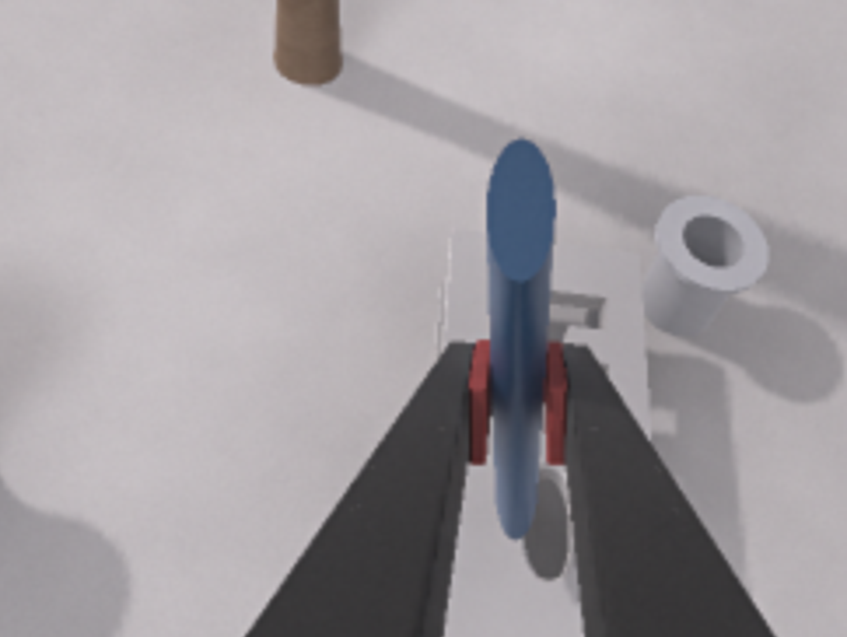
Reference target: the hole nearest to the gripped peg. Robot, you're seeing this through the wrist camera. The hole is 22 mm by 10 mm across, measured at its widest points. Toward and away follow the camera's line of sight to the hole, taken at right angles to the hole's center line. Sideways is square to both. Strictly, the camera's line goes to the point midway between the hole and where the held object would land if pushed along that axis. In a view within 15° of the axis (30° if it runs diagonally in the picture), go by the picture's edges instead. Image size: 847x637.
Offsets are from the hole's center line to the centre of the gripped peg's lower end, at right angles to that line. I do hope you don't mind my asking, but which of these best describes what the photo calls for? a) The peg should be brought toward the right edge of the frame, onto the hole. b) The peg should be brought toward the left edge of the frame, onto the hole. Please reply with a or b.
a
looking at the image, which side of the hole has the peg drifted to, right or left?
left
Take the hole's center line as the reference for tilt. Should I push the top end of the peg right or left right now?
Right
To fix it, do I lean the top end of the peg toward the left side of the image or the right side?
Right side
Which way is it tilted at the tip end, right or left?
right
